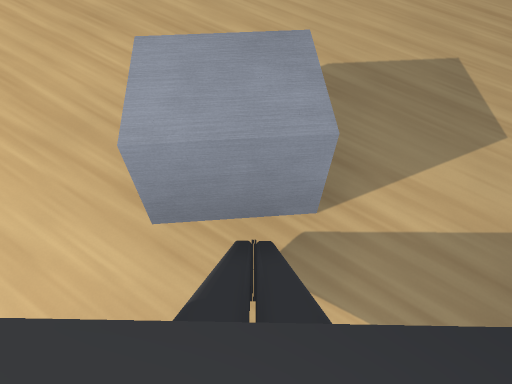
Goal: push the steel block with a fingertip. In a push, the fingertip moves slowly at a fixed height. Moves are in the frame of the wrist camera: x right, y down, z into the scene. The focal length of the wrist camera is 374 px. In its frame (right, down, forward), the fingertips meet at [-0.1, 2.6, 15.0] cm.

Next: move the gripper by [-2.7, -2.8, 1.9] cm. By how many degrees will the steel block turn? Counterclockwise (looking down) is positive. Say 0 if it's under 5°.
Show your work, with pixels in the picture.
The push goes from [253, 256] to [195, 185].
In the picture, it goes mostly up.
The center of mass is at [229, 128]. Projected to the push's height, it's at [231, 152].
The push's line passes left of the center of mass.
Pushing up, left of the center of mass, turns it clockwise.
Answer: -18
